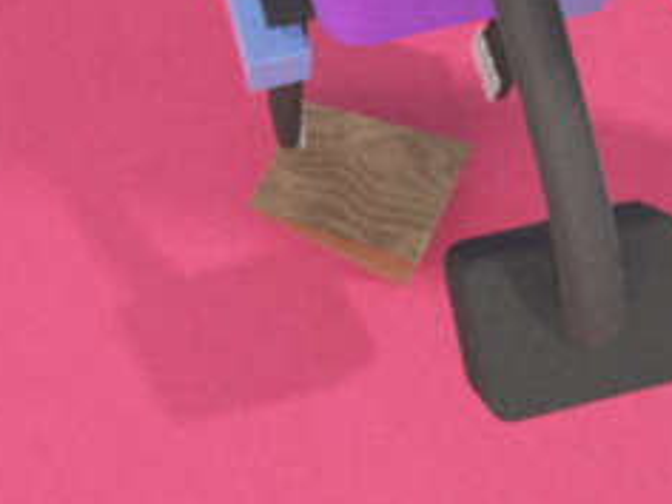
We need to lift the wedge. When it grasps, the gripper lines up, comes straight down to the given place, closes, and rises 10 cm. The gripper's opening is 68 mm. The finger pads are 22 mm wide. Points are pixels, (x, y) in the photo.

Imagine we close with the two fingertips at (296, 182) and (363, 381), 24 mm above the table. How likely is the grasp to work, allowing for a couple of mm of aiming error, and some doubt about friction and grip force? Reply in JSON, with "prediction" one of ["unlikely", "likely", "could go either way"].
{"prediction": "unlikely"}
